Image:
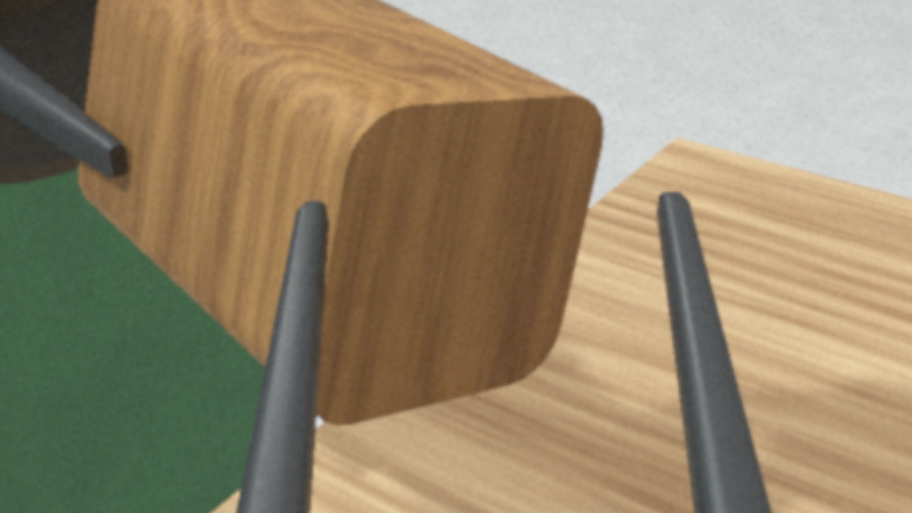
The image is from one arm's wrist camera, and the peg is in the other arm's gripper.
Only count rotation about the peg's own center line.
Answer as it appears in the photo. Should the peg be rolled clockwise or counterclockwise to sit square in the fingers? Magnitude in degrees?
15.2 deg counterclockwise
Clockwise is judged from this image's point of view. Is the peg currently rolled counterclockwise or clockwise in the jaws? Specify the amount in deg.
15.2 deg clockwise
